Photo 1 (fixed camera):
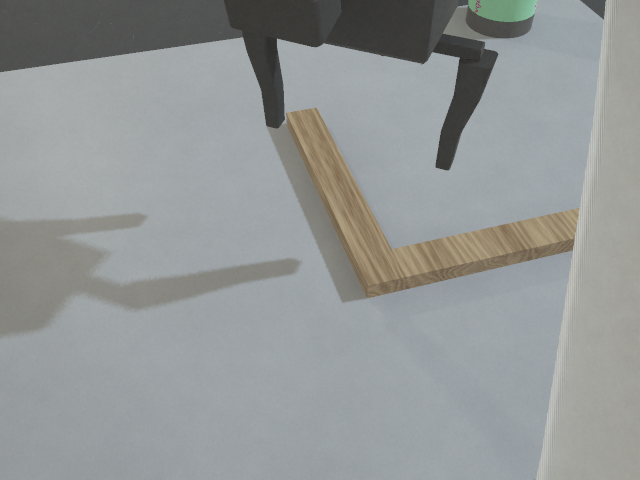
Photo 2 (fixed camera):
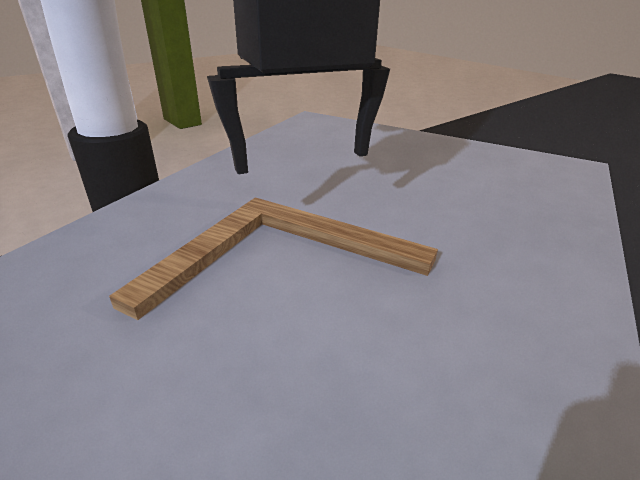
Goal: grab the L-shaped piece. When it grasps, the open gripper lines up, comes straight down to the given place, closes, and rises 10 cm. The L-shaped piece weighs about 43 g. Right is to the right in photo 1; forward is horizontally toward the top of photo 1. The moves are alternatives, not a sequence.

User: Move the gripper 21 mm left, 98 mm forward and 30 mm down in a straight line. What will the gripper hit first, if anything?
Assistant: Nothing

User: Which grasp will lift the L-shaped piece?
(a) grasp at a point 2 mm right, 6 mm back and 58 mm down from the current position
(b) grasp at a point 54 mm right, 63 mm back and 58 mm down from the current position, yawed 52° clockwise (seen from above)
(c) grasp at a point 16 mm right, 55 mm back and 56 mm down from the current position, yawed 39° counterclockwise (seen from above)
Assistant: (b)

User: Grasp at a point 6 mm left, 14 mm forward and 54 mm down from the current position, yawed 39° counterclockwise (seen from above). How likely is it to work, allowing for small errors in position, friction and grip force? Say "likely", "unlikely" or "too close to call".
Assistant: likely

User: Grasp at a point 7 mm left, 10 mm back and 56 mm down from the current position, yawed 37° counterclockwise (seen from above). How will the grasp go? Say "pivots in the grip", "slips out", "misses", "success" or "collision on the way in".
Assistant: success

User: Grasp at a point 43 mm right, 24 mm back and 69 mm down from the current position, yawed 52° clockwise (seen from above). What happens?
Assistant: A finger hits the table on the way in.
